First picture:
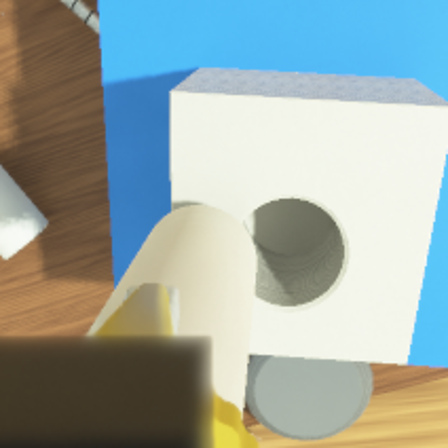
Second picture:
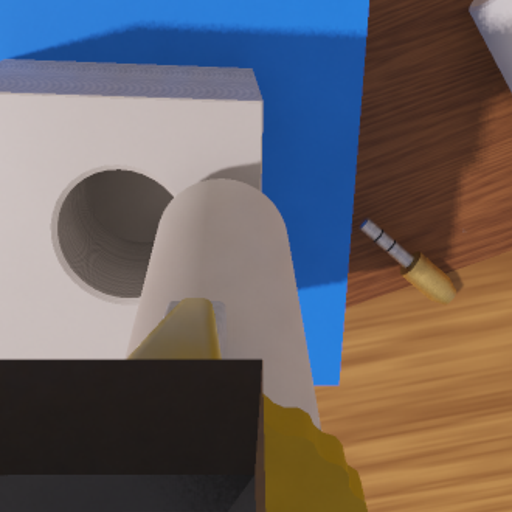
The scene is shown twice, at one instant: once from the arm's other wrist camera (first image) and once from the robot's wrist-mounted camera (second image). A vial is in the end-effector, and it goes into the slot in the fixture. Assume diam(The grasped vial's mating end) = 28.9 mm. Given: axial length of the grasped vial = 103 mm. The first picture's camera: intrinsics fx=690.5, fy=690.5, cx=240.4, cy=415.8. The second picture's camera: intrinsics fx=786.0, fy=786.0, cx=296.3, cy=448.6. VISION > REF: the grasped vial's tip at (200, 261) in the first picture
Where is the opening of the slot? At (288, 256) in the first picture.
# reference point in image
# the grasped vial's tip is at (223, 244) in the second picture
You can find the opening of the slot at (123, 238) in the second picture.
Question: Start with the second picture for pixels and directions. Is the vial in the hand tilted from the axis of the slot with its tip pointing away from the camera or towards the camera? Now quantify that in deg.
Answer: Towards, 2.3°
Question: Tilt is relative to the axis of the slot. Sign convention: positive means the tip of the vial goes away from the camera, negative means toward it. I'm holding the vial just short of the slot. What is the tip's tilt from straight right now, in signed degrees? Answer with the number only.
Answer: -2.3
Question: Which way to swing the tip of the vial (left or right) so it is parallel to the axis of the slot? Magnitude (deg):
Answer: Left, 0.5°
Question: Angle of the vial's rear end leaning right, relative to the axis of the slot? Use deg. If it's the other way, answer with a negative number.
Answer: -0.5
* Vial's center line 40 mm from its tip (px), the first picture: (181, 318)
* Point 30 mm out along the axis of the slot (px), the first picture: (287, 299)
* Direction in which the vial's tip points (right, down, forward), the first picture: [0.05, -0.49, 0.87]
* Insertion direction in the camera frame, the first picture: [0.07, -0.52, 0.85]
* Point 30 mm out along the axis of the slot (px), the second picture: (107, 283)
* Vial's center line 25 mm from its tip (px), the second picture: (221, 287)
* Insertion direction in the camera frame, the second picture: [-0.08, -0.52, 0.85]
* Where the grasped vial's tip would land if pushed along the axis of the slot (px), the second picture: (222, 236)
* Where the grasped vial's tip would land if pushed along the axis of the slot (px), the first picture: (203, 253)
